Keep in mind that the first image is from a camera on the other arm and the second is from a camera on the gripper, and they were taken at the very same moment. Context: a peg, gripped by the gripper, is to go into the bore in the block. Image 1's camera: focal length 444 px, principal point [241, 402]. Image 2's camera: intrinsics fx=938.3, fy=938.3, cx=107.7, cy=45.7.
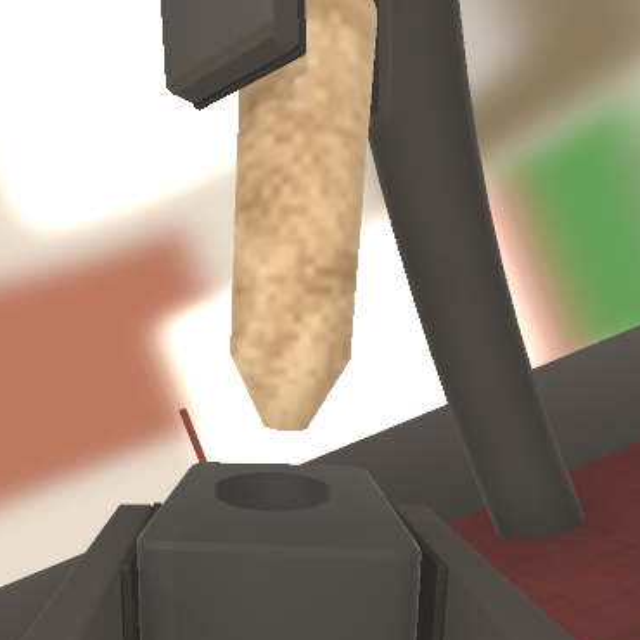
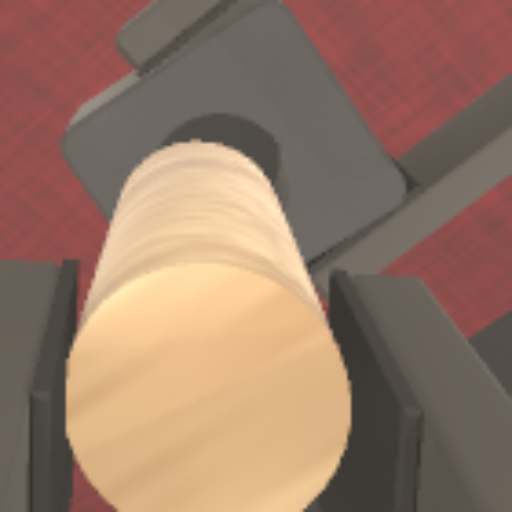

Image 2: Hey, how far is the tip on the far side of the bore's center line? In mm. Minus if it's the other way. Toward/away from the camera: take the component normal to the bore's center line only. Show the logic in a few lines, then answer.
Image 2: tip at [197, 199], bore at [219, 182]
Image 1: tip at [285, 426], bore at [271, 489]
Let g be the gap along the axis, d the offset away from image 2's camera, and s the offset to the right in image 2
s ≈ -3.8 mm
In image 2 it looks 2.3 mm out along the axis: 0.26 g + 0.96 d + 0.04 s = 2.3
In image 1 it looks 12.3 mm out along the axis: 0.95 g + 0.16 d - 0.27 s = 12.3
Solving: g = 12.0 mm, d = -0.7 mm
Answer: -0.7
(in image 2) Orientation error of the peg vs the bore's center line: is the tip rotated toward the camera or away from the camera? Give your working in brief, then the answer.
Tip at [197, 199]
50 mm back along its center line: [201, 313]
If it were straight, that would be at [200, 337]
The difference has a component of 23.3 px toward the camera
At about 9.39 px/mm, that's 23.3 / 9.39 = 2.5 mm
Its tail end leans asin(2.5 / 50) = 3° that way, so its tip points away from the camera
Answer: Away
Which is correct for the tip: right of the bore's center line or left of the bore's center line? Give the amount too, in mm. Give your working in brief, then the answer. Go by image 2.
Tip at [197, 199], bore at [219, 182]
Gap along the axis ≈ 12.0 mm
Pushed straight in, it lands at [196, 179]
Its miss has a component of 23.0 px left
Scale that way ≈ 6.0 px/mm
Offset = 23.0 / 6.0 = 3.8 mm
Answer: Left, 3.8 mm
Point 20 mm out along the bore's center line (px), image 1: [273, 387]
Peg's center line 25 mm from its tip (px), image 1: [292, 297]
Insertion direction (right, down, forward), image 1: [0.00, 0.99, 0.13]
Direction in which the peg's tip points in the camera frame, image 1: [-0.04, 0.99, 0.16]
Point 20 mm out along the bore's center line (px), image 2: [223, 218]
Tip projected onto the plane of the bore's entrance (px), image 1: [284, 484]
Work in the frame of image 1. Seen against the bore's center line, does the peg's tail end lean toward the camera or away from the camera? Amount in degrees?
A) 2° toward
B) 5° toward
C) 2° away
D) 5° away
A
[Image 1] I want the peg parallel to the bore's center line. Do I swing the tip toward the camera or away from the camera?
Toward
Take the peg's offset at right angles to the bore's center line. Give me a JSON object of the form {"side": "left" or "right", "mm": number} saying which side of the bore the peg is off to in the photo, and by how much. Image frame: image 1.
{"side": "right", "mm": 2.5}
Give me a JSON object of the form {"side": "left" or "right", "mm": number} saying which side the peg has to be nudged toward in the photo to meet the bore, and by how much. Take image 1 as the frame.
{"side": "left", "mm": 2.5}
